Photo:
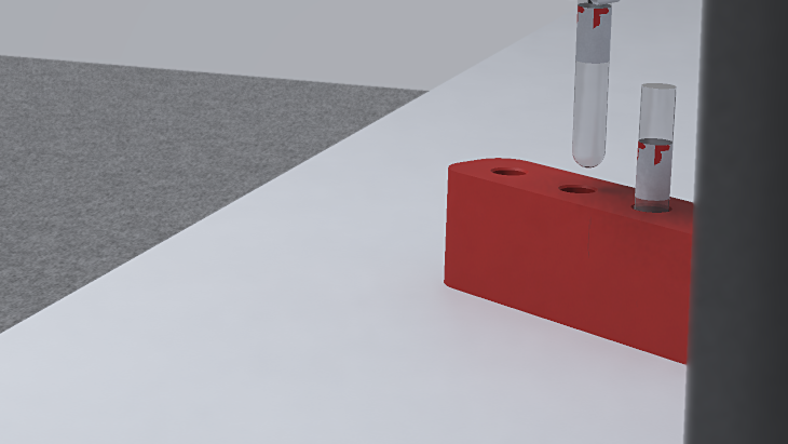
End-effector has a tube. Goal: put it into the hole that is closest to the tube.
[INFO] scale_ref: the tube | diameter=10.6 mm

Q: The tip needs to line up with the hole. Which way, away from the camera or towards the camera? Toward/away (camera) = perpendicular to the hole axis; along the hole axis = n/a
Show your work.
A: Tip at (588, 167), hole at (578, 188)
Gap along the axis ≈ 7.9 mm
Pushed straight in, it lands at (586, 191)
Its miss has a component of 2.1 px towards the camera
Scale that way ≈ 0.68 px/mm
Offset = 2.1 / 0.68 = 3.1 mm
Answer: away
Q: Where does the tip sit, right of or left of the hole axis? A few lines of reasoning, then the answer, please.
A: Tip at (588, 167), hole at (578, 188)
Gap along the axis ≈ 7.9 mm
Pushed straight in, it lands at (586, 191)
Its miss has a component of 8.8 px right
Scale that way ≈ 3.16 px/mm
Offset = 8.8 / 3.16 = 2.8 mm
Answer: right
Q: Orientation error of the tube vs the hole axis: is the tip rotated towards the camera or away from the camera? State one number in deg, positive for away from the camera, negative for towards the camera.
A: 2
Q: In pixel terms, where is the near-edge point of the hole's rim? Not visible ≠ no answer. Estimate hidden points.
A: (577, 192)
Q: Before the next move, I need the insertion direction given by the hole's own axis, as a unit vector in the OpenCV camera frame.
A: [-0.04, 0.98, 0.21]
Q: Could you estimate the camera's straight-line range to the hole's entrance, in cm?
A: 62.1 cm
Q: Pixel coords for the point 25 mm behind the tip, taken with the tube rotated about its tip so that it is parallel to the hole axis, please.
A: (592, 89)
